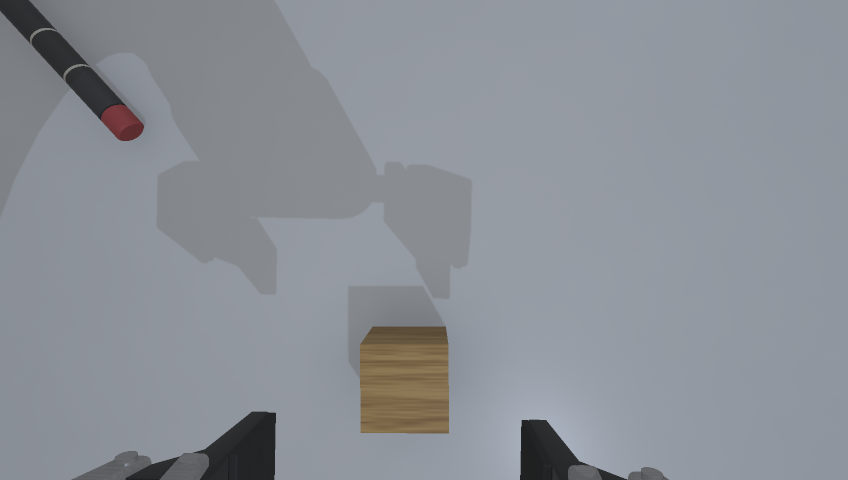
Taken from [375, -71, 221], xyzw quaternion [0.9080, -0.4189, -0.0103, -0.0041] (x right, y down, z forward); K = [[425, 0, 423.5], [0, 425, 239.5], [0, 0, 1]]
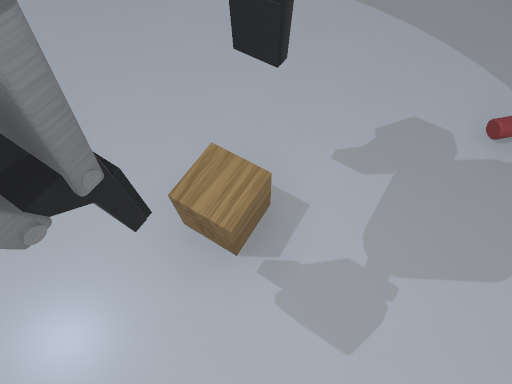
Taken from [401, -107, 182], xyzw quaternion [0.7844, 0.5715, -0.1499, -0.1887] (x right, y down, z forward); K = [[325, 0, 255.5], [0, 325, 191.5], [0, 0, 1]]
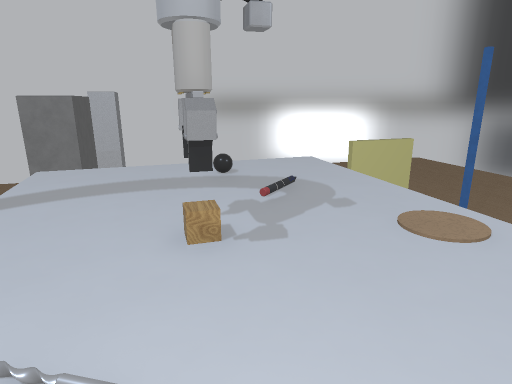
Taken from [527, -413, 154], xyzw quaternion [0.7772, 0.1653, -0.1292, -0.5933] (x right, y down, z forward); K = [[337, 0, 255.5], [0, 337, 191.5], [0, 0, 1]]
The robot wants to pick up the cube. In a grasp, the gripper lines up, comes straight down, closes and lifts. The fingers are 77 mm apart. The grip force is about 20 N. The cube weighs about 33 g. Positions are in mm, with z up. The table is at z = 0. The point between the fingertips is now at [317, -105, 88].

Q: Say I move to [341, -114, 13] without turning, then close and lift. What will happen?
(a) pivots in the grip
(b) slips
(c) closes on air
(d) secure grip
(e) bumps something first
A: e

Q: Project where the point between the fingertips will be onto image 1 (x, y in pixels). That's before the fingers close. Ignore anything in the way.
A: [455, 350]

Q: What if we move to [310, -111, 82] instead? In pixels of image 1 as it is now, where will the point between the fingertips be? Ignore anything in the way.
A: [398, 468]

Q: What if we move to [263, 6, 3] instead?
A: [180, 307]
